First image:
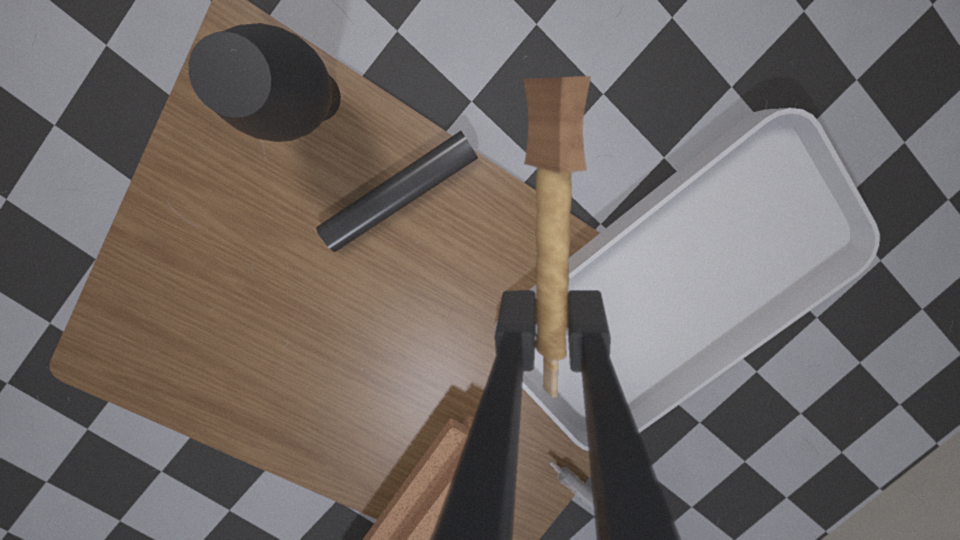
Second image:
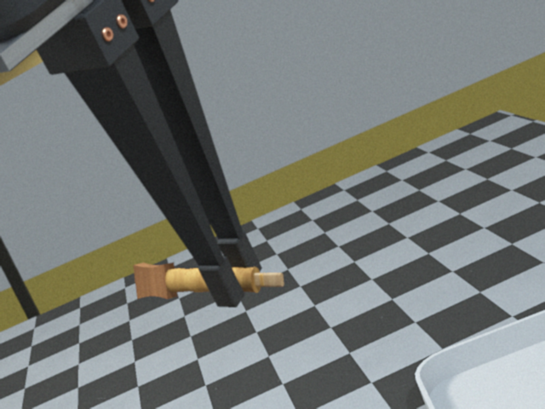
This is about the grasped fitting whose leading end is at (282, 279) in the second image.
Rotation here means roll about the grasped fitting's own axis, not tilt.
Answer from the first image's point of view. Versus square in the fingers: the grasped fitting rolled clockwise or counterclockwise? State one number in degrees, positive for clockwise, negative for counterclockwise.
-31.8
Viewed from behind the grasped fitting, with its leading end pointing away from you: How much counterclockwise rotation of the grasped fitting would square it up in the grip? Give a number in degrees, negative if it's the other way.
-31.8
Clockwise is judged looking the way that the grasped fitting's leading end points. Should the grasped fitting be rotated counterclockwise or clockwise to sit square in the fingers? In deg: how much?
31.8 degrees clockwise
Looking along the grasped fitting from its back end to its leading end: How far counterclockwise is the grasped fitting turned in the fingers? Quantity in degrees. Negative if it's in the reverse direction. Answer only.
+31.8
